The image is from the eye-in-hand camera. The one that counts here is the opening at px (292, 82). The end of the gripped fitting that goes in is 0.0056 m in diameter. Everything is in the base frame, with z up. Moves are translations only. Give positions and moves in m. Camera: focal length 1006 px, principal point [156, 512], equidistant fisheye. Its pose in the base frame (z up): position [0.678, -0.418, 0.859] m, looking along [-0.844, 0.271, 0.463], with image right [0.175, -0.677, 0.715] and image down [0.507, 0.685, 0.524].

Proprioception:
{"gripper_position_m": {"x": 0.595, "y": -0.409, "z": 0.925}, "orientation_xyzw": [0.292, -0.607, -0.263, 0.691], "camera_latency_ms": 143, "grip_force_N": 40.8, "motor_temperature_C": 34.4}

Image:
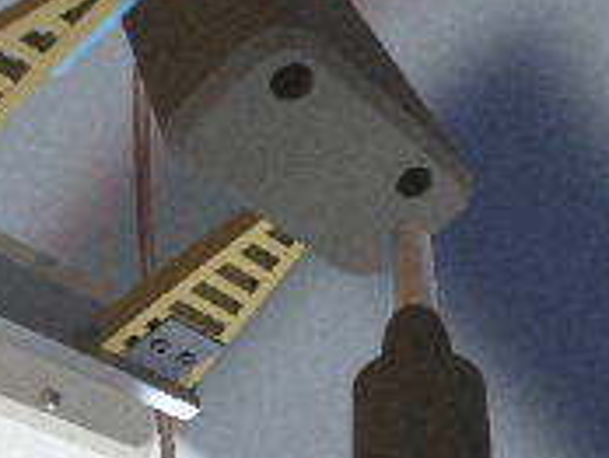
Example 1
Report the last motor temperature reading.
34.4 C
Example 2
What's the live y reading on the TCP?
-0.409
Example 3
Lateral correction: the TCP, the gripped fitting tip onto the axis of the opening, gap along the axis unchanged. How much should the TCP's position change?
{"x": 0.004, "y": 0.002, "z": -0.015}
